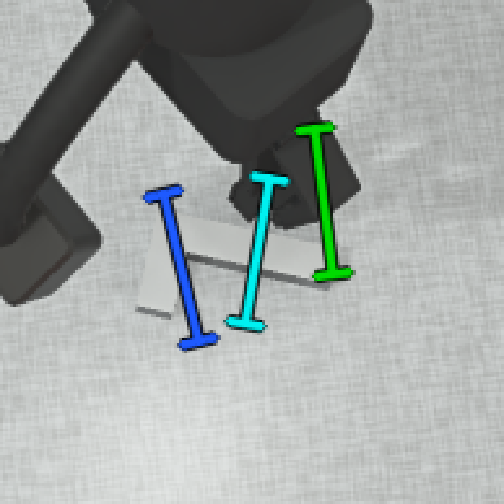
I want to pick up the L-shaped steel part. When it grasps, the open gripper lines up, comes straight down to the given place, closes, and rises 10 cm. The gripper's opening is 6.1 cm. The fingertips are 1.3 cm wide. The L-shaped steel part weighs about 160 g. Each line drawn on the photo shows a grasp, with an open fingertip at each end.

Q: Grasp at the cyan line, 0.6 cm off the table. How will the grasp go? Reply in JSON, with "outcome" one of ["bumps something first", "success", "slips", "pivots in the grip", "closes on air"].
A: {"outcome": "success"}
